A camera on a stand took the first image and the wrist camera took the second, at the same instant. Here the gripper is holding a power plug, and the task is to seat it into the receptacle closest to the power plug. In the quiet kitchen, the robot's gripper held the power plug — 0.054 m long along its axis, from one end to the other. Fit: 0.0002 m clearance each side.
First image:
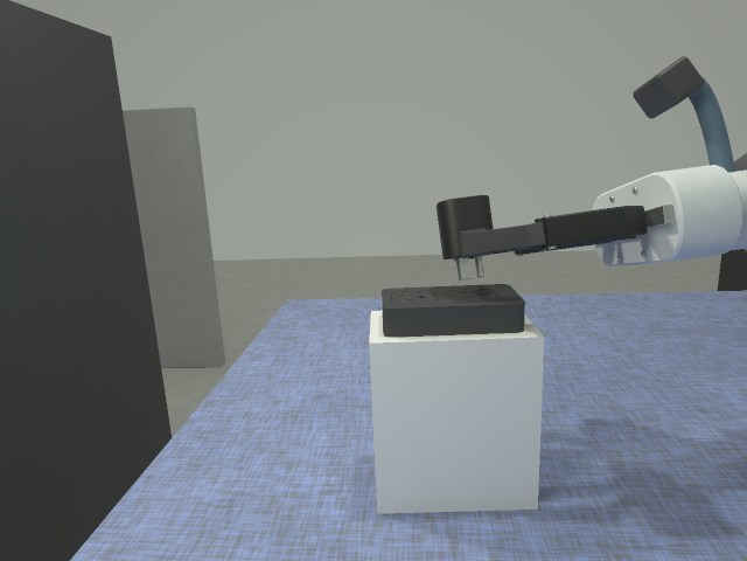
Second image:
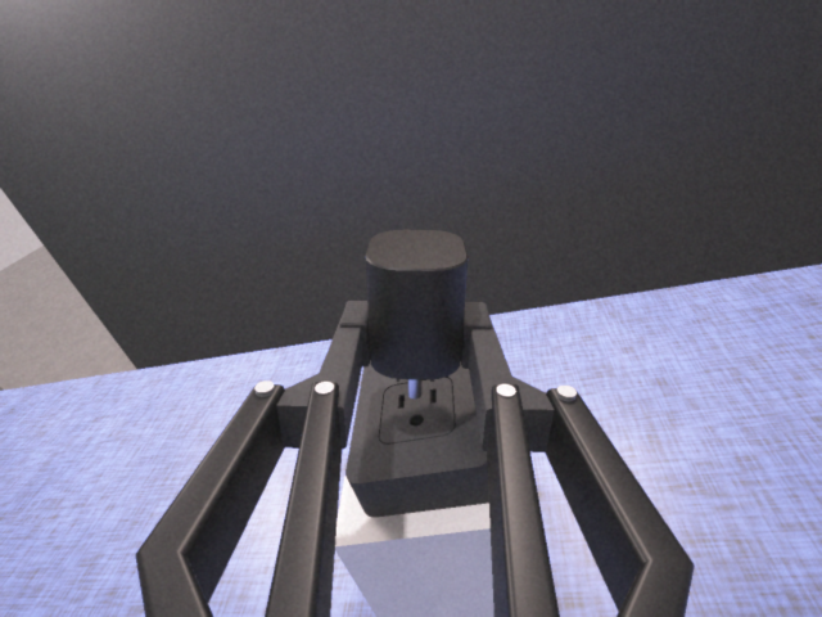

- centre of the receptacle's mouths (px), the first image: [473, 294]
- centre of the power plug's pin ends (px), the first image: [472, 278]
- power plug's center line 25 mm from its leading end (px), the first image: [467, 242]
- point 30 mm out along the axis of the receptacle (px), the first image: [473, 251]
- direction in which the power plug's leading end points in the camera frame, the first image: [0.13, 0.99, -0.01]
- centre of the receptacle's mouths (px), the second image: [417, 408]
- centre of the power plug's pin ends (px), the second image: [415, 385]
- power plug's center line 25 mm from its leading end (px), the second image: [415, 326]
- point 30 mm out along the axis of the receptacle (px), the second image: [396, 347]
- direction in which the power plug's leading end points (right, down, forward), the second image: [-0.01, 0.88, 0.47]
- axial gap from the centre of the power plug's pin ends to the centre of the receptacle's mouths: 11.0 mm
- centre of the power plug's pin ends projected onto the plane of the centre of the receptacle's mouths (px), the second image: [422, 406]
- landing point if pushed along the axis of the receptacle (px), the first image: [472, 293]
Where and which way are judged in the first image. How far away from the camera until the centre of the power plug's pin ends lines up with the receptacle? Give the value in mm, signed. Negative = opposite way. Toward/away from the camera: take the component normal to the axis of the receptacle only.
-1.9
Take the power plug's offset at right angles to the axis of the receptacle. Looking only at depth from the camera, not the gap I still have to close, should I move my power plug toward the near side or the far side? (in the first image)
Toward the near side.
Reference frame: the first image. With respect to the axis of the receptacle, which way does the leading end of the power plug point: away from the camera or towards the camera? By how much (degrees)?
14 deg towards
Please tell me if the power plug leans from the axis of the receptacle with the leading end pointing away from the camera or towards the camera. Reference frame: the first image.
towards
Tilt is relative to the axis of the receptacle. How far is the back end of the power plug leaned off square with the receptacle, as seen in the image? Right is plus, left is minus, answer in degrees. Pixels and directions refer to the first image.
-8°
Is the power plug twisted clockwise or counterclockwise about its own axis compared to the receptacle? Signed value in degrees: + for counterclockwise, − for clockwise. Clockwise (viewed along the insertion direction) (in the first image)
1
